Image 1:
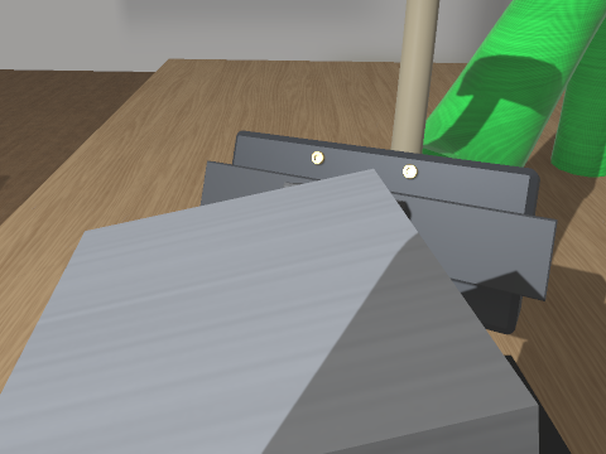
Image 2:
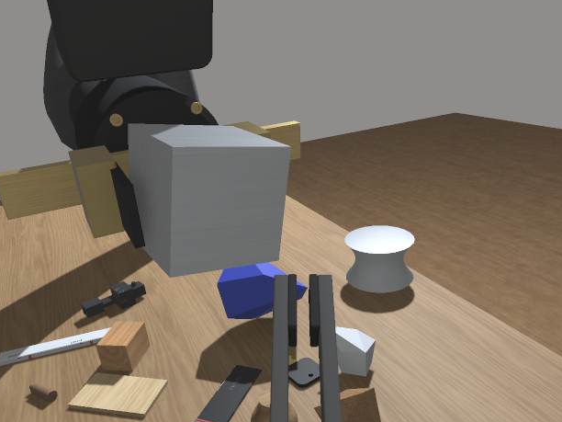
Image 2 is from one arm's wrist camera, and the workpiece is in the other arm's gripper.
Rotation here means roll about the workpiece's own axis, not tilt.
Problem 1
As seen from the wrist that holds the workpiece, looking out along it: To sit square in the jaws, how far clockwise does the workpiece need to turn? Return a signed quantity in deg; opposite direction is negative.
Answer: +11
